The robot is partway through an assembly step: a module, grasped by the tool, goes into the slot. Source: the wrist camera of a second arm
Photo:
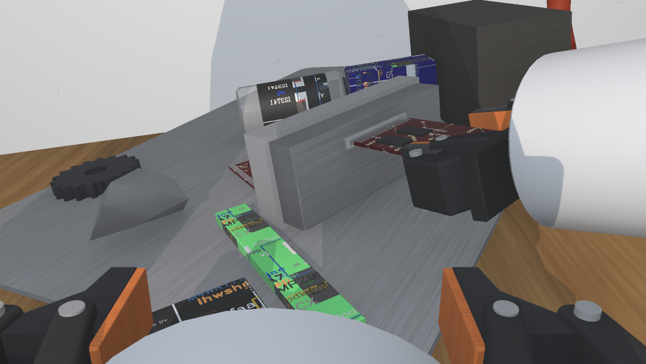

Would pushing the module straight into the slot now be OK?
Yes. It's lined up and straight, so slide it straight in.

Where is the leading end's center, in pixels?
[381, 130]

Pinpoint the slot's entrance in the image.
[378, 130]

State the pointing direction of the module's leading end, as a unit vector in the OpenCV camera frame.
[-0.67, -0.20, 0.71]

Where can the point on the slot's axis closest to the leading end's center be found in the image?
[382, 130]

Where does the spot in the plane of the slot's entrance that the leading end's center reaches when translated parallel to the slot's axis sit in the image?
[378, 130]

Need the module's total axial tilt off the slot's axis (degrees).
0°
